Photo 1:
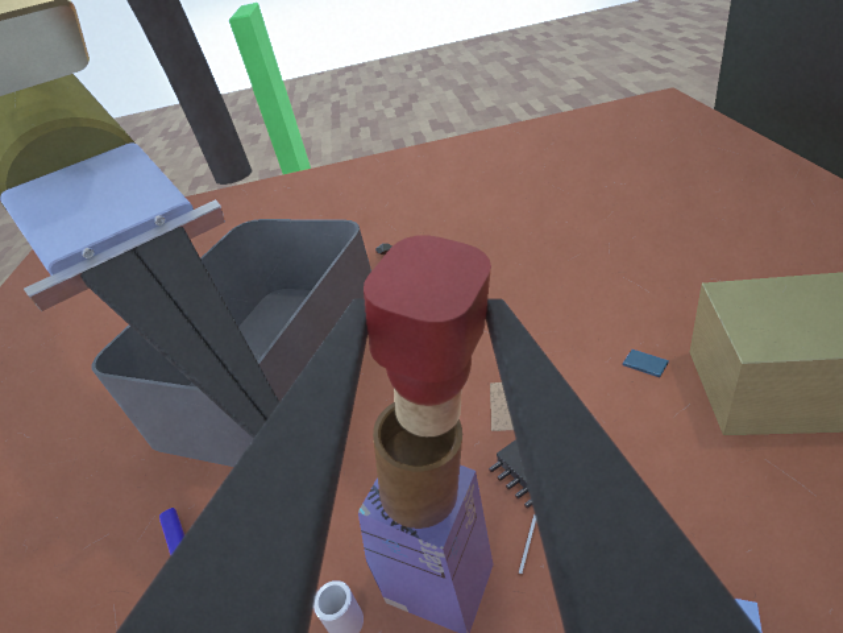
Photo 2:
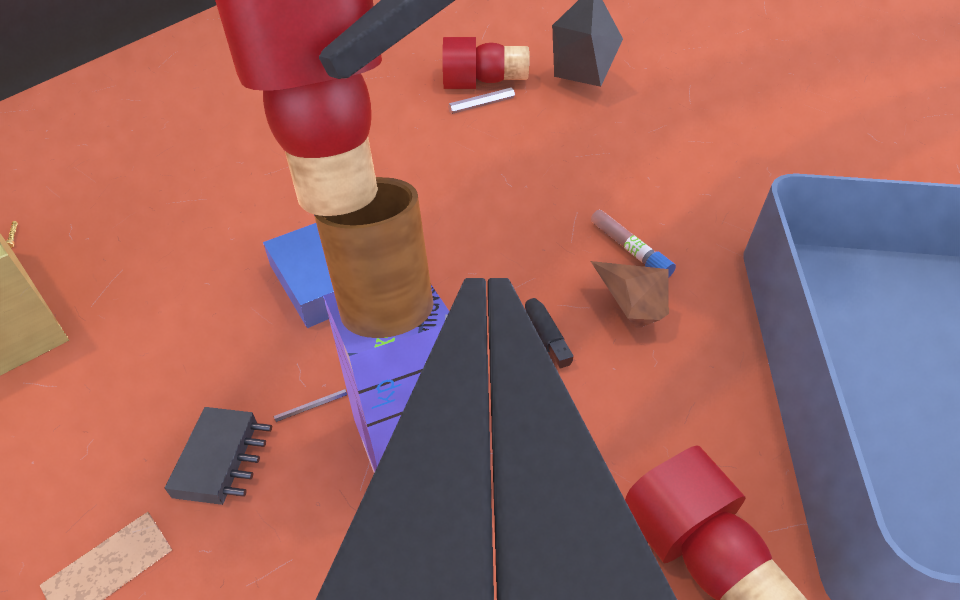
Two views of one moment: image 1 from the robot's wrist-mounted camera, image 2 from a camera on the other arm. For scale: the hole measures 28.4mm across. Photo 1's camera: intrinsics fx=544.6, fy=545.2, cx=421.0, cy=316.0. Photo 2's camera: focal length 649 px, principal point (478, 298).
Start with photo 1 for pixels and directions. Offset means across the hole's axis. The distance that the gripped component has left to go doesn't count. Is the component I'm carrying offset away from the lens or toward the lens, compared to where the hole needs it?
It's offset away from the lens.
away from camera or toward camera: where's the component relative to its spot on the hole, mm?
away from camera, 7.1 mm
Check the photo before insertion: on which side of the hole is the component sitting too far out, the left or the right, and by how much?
The right, 3.9 mm
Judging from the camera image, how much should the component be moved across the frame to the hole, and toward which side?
3.9 mm toward the left
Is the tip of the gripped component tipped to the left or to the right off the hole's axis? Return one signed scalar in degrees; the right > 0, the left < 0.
0
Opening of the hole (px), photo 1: (417, 431)
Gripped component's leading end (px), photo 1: (428, 410)
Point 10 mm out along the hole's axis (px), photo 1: (417, 415)
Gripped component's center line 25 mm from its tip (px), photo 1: (428, 367)
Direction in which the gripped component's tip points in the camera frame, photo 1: [0.01, 0.73, 0.68]
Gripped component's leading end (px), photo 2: (338, 196)
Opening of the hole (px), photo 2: (365, 201)
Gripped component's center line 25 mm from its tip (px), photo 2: (321, 121)
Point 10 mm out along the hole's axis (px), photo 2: (360, 172)
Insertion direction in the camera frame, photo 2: [0.07, 0.80, 0.60]
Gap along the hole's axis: 3.5 mm
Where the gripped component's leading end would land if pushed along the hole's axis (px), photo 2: (340, 206)
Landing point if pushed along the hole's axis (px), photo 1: (427, 416)
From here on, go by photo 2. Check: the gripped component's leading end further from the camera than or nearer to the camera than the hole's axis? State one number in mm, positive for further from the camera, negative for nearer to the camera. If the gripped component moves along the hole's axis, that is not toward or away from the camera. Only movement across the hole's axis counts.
-0.7
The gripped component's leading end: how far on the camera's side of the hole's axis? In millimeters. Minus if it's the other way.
0.7
